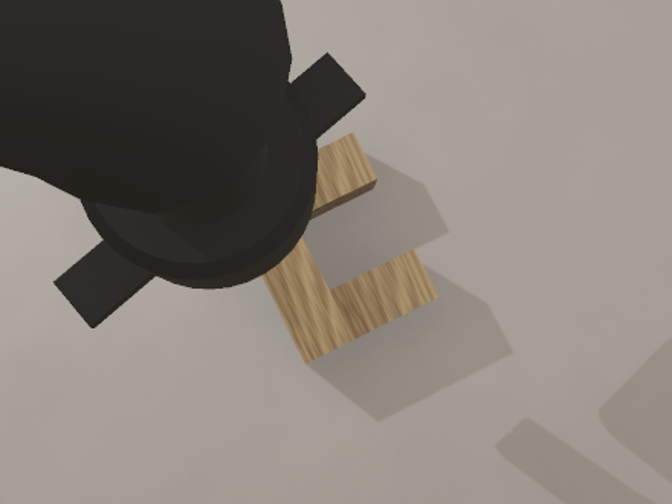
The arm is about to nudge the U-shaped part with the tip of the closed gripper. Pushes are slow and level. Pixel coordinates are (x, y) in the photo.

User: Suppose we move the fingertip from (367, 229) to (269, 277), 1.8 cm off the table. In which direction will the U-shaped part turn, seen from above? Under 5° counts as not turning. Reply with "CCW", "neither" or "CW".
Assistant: neither
